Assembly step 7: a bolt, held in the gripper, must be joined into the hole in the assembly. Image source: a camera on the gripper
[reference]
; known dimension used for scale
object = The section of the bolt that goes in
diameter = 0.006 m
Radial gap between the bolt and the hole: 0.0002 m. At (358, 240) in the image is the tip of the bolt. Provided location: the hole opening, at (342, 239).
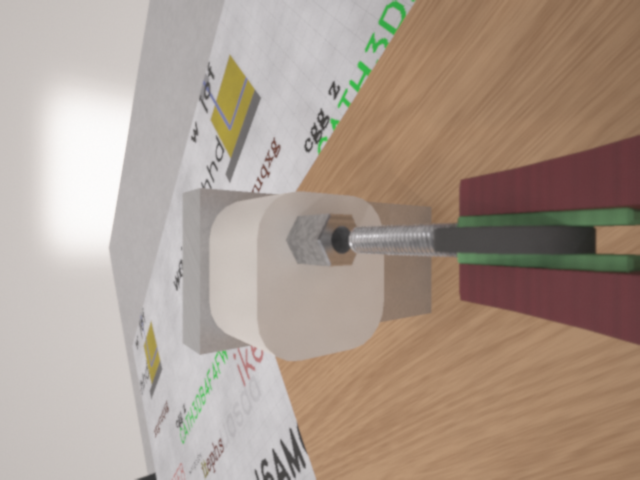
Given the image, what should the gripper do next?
It's lined up and straight, so guide it straight in.
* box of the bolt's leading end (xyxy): [348, 226, 368, 253]
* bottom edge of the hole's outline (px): (342, 254)
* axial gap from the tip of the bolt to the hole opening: 5.6 mm
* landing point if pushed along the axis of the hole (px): (342, 240)
